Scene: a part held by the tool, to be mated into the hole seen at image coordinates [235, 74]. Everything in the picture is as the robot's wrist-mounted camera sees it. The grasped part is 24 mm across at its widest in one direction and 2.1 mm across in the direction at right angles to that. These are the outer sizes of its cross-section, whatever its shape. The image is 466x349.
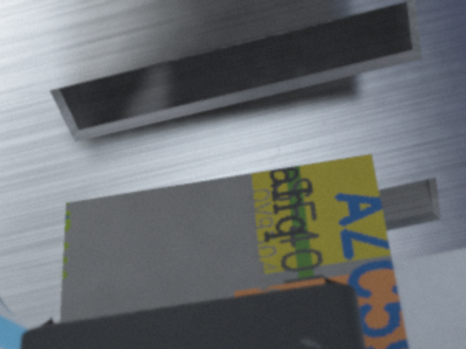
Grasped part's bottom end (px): [218, 186]
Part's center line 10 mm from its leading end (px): [224, 280]
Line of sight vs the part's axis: 42°
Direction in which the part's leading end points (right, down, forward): [-0.04, -0.81, 0.59]
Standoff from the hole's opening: 3.9 mm
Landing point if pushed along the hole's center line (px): [215, 151]
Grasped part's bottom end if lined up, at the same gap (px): [238, 111]
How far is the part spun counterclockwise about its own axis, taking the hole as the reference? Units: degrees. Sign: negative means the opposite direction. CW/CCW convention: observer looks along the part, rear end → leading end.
-5
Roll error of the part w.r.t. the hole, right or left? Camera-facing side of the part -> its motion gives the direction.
Right
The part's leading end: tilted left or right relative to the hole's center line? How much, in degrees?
Right, 1°
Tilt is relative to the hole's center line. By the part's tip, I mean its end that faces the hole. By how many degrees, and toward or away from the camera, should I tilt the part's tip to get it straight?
3 degrees, toward the camera.
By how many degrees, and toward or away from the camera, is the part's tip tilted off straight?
3 degrees, away from the camera.
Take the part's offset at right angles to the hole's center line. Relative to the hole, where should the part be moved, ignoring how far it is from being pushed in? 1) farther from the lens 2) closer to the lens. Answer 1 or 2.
2
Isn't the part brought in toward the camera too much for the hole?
No
